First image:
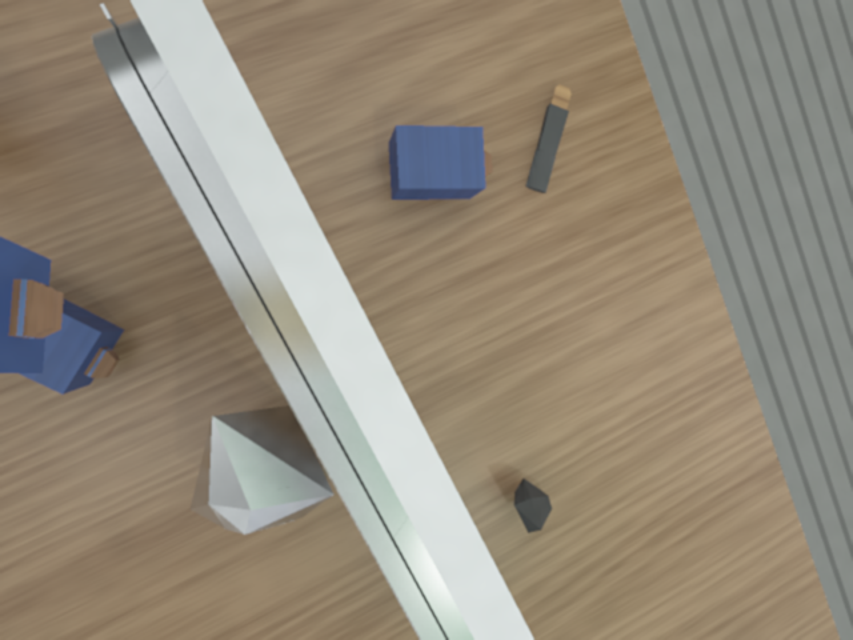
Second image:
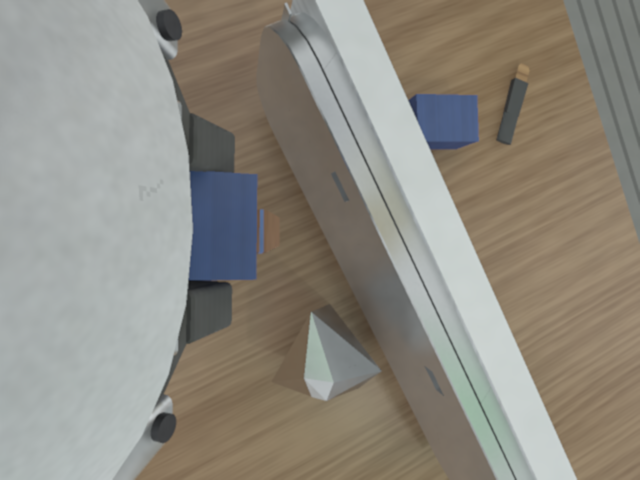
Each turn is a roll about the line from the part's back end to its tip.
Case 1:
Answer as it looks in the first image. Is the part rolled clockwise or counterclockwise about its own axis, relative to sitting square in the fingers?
clockwise
